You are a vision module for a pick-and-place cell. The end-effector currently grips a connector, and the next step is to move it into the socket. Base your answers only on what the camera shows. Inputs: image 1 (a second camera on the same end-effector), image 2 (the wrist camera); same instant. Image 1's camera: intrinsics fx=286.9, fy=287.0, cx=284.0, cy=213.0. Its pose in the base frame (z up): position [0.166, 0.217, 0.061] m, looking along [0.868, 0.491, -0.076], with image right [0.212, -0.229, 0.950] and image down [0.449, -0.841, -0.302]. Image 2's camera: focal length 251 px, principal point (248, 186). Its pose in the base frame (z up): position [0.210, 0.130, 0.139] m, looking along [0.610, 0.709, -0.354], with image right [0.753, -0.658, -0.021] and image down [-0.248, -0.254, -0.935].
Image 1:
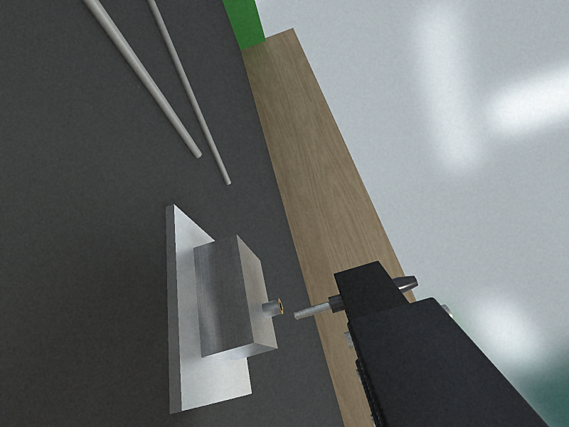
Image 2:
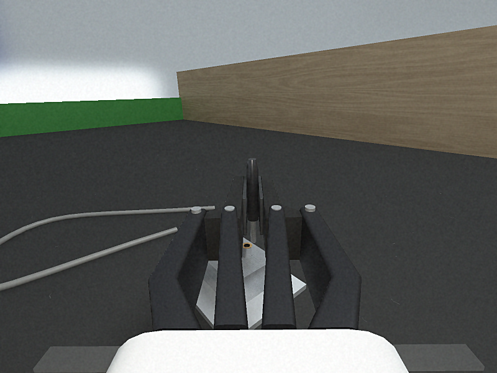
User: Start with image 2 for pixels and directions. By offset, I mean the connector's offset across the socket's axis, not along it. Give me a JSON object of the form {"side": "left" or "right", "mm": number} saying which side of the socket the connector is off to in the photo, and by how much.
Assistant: {"side": "right", "mm": 4.7}
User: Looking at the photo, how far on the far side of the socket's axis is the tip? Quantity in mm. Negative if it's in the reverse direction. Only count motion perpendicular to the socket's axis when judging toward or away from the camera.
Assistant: -3.8
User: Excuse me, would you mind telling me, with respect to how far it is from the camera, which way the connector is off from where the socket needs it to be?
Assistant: Too near the camera
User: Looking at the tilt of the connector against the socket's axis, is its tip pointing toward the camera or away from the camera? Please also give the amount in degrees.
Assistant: 0 degrees
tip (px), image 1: (294, 315)
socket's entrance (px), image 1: (280, 306)
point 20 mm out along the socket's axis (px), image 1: (319, 294)
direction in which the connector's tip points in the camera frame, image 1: [-0.95, 0.30, 0.08]
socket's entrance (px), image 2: (246, 245)
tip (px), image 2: (253, 241)
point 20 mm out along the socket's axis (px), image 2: (246, 220)
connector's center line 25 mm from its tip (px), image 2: (252, 209)
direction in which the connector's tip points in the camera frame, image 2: [0.02, 0.93, 0.35]
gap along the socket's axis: 5.5 mm
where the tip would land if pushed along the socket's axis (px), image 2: (253, 248)
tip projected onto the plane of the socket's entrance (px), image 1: (283, 318)
